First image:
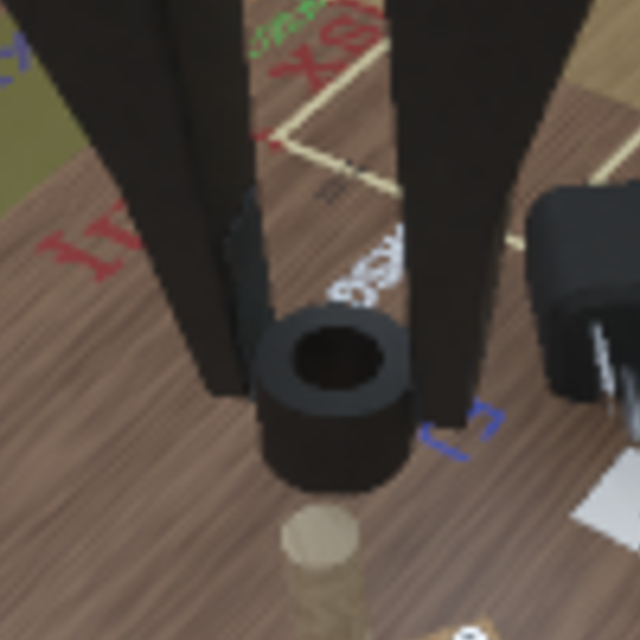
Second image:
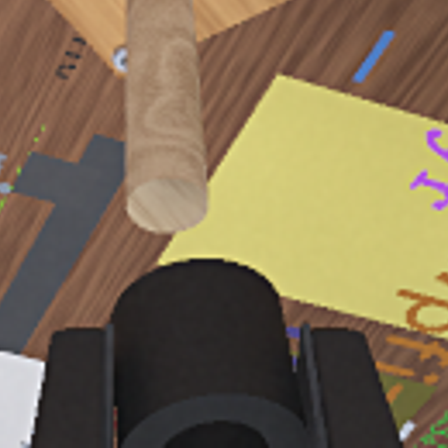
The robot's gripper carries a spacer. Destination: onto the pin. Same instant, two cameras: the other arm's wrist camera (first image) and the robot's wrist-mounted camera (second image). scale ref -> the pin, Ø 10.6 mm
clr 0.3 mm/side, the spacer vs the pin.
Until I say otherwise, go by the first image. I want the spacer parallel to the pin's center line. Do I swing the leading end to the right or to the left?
Right

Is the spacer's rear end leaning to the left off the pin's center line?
No

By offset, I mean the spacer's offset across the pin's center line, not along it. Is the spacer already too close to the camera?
No

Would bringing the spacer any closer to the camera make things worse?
No

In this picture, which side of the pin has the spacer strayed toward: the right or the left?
It has strayed toward the right.

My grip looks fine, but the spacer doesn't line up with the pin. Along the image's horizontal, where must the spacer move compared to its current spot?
To the left of it.
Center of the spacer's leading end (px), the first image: [336, 439]
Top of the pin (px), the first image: [320, 535]
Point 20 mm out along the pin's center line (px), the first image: [307, 436]
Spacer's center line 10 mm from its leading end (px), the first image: [336, 385]
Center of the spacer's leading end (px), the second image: [195, 314]
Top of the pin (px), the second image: [167, 206]
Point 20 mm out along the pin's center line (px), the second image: [174, 367]
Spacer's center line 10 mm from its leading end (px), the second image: [207, 406]
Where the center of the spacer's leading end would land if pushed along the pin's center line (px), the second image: [188, 188]
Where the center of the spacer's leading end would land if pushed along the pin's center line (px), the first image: [344, 519]

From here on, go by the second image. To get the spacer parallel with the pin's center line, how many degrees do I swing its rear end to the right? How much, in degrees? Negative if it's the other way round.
-4
